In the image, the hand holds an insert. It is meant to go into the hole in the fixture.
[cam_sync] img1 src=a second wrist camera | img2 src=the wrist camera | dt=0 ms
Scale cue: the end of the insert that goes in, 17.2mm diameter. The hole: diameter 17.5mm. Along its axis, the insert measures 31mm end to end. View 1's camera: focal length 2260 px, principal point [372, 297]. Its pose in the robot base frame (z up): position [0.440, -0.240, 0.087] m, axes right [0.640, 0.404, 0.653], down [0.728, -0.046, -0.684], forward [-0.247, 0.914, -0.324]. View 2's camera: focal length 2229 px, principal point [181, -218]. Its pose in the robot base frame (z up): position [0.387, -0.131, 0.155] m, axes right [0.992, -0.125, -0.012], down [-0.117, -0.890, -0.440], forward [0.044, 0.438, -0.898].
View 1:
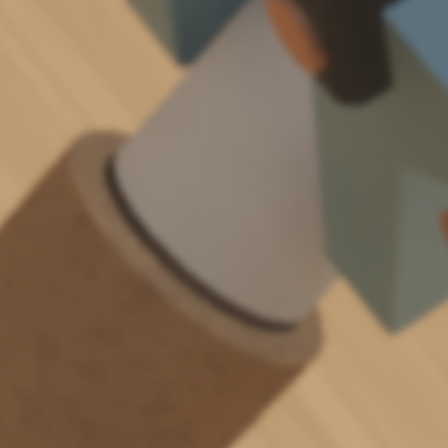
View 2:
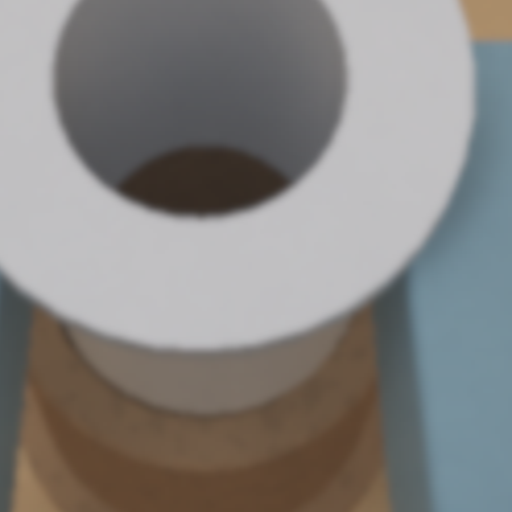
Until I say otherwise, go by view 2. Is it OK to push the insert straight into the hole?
Yes. It's lined up and straight, so guide it straight in.
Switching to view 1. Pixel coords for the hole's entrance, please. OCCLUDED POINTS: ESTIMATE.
[203, 241]
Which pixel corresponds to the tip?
[214, 231]
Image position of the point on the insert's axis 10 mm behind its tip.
[306, 128]
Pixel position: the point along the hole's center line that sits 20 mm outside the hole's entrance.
[392, 33]
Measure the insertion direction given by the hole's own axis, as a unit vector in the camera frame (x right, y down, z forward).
[-0.65, 0.68, 0.32]
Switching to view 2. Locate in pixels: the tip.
[206, 255]
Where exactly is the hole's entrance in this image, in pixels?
[203, 260]
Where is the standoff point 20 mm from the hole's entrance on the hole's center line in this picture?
[202, 157]
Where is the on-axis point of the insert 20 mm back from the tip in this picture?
[202, 151]
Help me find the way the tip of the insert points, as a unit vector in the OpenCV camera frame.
[0.02, 0.44, 0.90]
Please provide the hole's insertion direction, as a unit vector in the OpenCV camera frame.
[0.01, 0.44, 0.90]
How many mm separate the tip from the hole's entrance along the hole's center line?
1.1 mm
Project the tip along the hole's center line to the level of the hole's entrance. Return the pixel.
[206, 260]
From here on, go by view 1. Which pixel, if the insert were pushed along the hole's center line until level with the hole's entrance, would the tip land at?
[204, 242]
